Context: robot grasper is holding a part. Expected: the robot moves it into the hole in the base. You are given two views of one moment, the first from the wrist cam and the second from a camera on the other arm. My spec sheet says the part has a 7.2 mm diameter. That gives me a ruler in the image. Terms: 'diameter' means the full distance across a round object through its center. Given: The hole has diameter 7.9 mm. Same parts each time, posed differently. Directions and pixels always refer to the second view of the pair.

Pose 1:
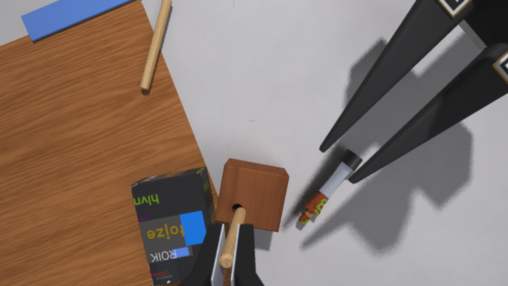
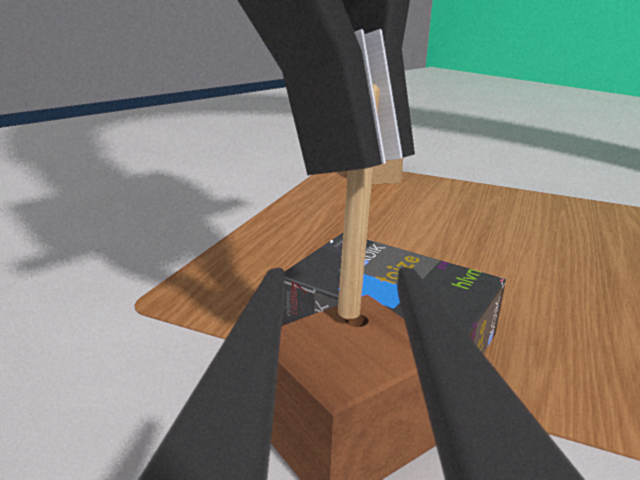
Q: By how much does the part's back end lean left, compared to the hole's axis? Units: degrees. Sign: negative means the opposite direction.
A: -1
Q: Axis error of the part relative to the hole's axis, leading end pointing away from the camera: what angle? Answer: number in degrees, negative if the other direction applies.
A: -1
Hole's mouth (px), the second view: [356, 320]
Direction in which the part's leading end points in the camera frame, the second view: [-0.05, 0.91, 0.40]

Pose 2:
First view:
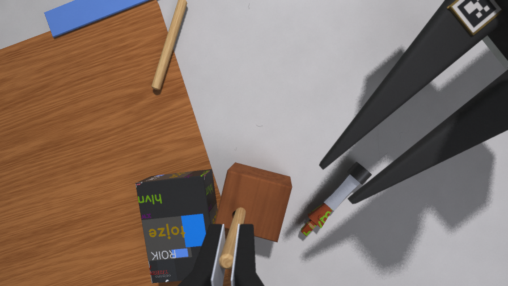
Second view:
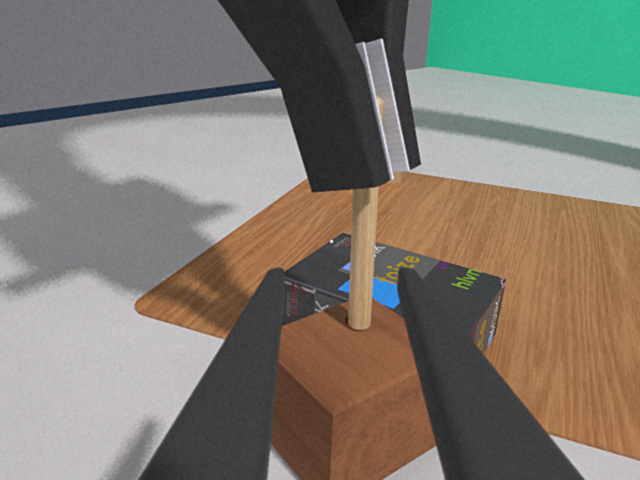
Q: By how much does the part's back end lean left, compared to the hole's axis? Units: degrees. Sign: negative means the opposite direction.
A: 1
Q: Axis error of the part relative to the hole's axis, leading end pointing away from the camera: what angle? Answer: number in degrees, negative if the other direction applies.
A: 2
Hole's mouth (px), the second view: [356, 320]
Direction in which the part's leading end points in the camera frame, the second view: [-0.01, 0.89, 0.46]

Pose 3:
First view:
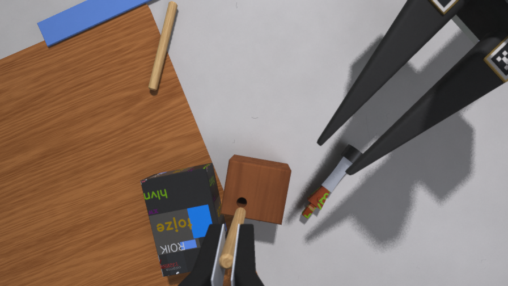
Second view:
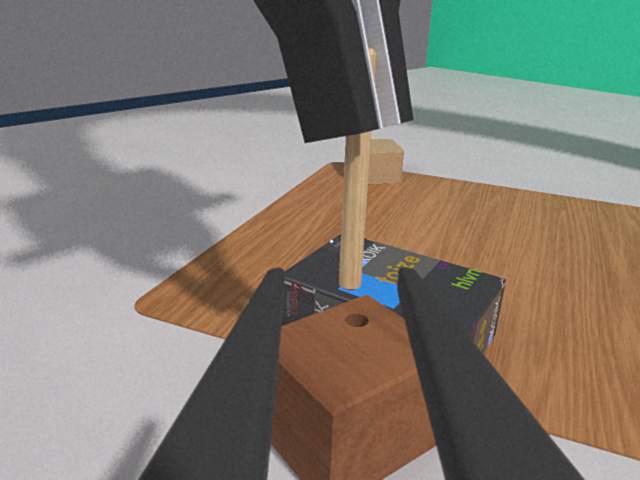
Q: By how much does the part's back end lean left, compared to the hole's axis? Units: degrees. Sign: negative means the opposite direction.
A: 0
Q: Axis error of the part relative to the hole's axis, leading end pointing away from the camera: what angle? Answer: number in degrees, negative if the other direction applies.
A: 0
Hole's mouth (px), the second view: [356, 320]
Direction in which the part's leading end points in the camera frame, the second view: [-0.03, 0.91, 0.42]

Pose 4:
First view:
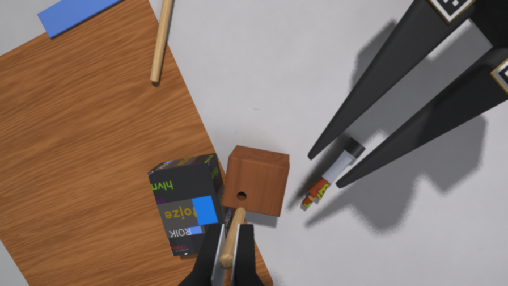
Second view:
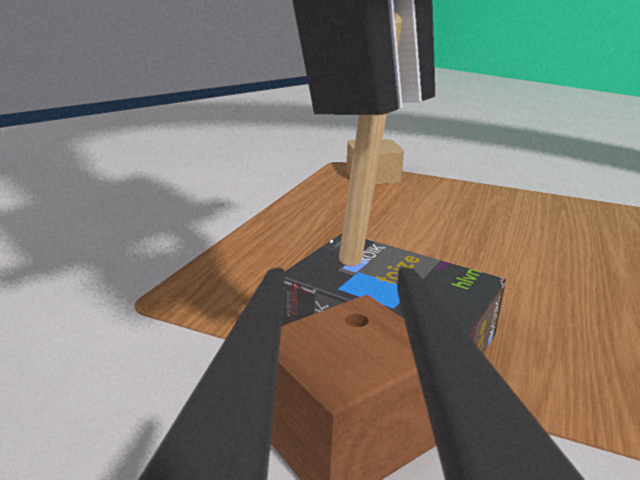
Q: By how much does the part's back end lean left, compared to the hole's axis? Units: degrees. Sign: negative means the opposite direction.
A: -5
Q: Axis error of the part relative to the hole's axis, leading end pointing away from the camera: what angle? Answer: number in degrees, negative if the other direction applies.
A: 9
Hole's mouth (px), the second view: [356, 320]
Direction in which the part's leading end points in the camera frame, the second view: [-0.09, 0.82, 0.56]
